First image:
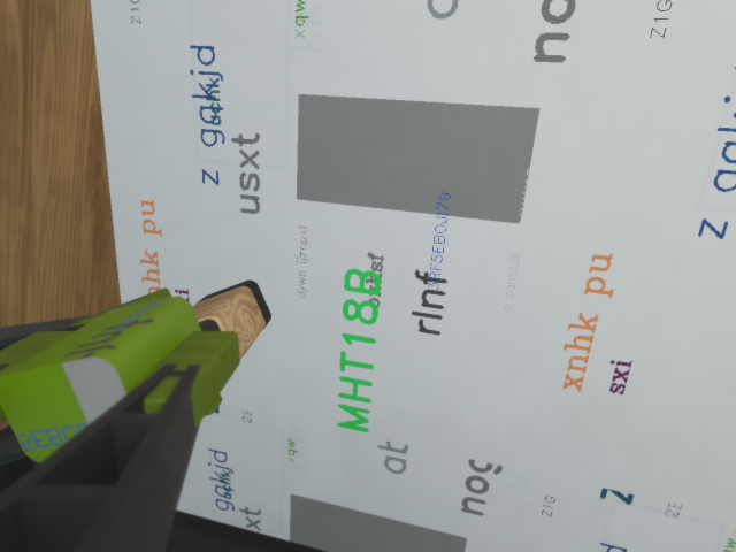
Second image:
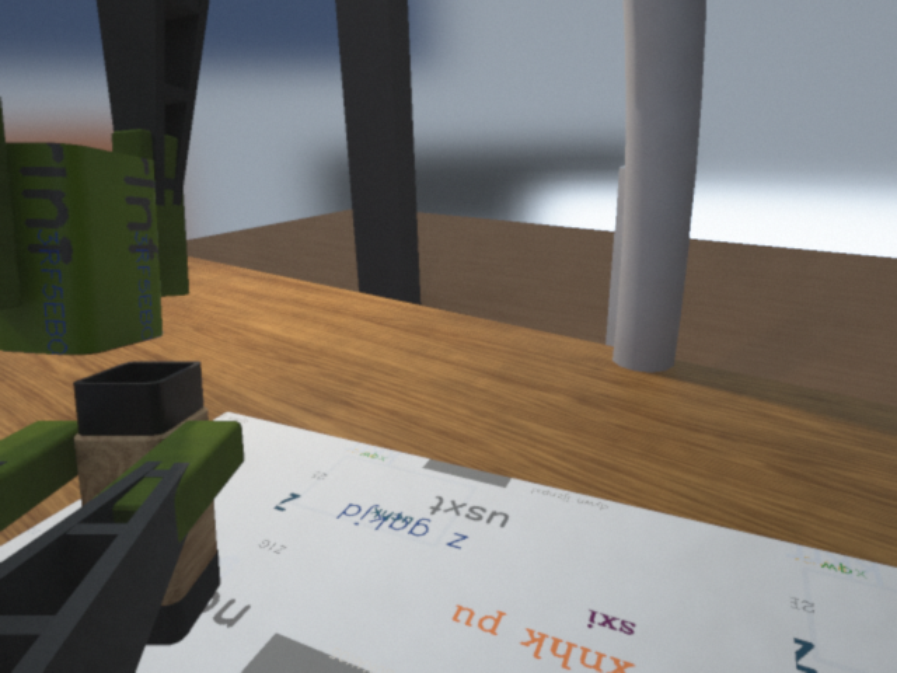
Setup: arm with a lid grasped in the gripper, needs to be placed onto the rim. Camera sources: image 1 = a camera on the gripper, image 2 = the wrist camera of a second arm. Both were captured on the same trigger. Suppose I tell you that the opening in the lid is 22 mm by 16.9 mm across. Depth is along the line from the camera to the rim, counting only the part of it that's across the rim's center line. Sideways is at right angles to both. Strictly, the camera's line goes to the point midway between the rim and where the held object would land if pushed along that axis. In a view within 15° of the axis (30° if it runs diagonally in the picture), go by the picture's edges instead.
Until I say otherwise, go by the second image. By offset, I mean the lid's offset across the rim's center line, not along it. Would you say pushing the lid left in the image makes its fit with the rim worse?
Yes

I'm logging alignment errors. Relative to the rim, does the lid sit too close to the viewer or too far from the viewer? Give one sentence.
It sits too far from the viewer.

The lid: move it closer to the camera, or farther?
Closer

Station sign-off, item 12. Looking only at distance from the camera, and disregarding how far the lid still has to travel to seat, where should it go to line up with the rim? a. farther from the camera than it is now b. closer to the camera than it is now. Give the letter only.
b
